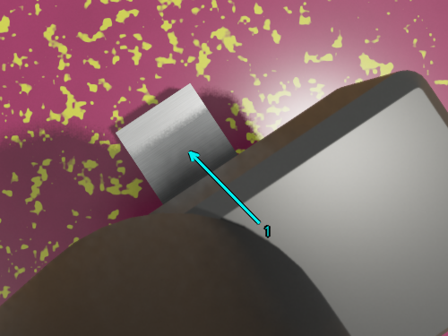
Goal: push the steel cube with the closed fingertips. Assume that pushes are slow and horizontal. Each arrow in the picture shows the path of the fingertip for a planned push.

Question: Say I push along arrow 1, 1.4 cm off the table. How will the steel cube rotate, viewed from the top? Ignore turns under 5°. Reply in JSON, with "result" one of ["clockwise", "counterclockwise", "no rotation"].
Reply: {"result": "no rotation"}
